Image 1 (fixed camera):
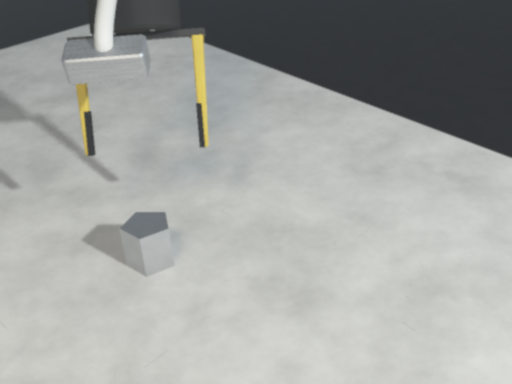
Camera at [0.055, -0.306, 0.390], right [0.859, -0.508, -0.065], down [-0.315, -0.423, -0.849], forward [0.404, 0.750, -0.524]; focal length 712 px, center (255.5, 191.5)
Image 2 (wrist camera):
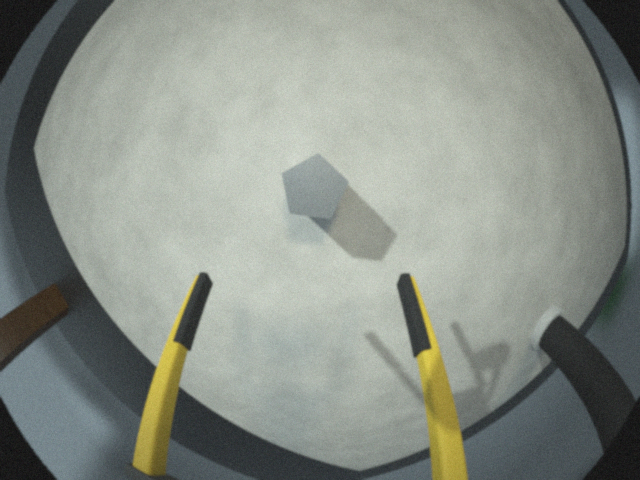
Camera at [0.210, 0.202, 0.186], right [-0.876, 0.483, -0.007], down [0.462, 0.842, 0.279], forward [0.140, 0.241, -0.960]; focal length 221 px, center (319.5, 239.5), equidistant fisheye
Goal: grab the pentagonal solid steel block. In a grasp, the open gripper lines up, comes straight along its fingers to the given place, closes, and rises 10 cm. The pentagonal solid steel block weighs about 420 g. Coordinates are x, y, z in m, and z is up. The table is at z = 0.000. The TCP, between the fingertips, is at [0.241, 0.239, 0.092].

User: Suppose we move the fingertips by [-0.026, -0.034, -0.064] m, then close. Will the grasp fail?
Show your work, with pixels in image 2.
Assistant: Open fingertips: [251, 187] and [381, 186]
Their height above the table: 0.028 m
Way in: clear.
The fingers overlap it by 0.017 m from their tips.
Width at the pads: 0.042 m
Once gripped, the pads press on it about 5° from head-on.
Weight: about 420 g
Center of mass: [314, 186]
The pads can hold that.
Answer: No

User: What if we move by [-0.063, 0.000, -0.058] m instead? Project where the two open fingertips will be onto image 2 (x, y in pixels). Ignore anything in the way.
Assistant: [318, 202] and [442, 205]

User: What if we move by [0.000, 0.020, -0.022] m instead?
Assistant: [245, 289] and [397, 288]
